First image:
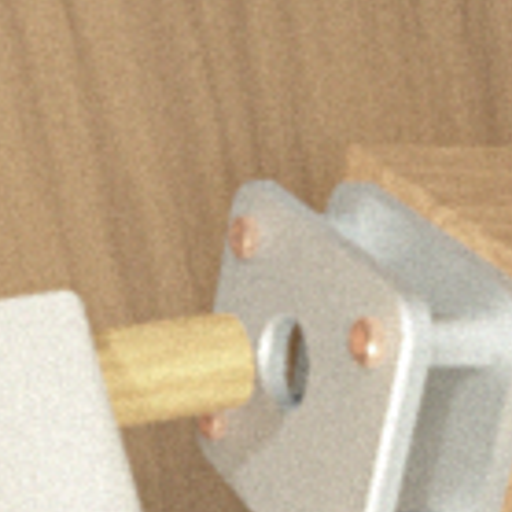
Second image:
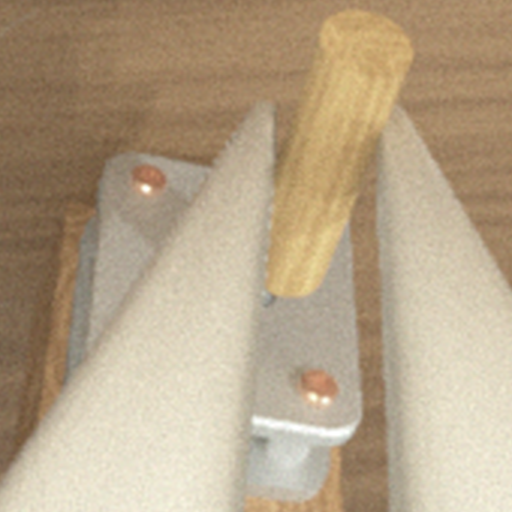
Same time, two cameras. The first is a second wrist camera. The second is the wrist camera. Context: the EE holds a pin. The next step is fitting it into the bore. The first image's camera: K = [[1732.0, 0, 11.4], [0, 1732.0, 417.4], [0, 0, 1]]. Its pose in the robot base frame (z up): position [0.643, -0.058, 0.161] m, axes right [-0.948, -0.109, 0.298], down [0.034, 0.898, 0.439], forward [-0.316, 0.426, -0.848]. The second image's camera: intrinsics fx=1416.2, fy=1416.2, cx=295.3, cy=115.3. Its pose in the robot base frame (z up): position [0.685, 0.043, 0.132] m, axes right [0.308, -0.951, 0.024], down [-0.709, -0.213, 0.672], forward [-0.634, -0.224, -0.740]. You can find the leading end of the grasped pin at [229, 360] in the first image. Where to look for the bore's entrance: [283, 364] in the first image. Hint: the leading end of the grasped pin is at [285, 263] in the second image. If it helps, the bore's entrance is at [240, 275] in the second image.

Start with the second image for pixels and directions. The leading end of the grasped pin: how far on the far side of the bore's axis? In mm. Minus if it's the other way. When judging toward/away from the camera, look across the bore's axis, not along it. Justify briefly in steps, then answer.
The second image: tip at [285, 263], bore at [240, 275]
The first image: tip at [229, 360], bore at [283, 364]
Let g be the gap along the axis, d the offset away from the second image's camera, and s the offset to the right in the second image
s ≈ 4.2 mm
In the second image it looks 3.2 mm out along the axis: 0.69 g + 0.72 d - 0.01 s = 3.2
In the first image it looks -0.5 mm across the axis (down is positive): -0.69 d - 0.72 s = -0.5
Solving: g = 8.5 mm, d = -3.7 mm
Answer: -3.7
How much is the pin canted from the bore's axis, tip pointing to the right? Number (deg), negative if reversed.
3
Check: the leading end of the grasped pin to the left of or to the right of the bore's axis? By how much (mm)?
Right, 4.2 mm
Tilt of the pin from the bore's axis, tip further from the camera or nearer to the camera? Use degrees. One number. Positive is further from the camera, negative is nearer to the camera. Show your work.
If it were straight, the pin would be seen about 45° from end-on
It's seen about 39° from end-on
Its rear end leans 45 - 39 = 6° nearer to the camera, so its tip points further from the camera
Answer: 6
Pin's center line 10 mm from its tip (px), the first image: [134, 374]
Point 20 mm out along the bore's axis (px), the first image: [96, 369]
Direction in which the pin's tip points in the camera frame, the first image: [0.93, -0.14, 0.34]
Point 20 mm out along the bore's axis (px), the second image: [291, 159]
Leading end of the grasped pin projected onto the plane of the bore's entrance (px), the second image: [263, 311]
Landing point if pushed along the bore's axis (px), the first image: [310, 358]
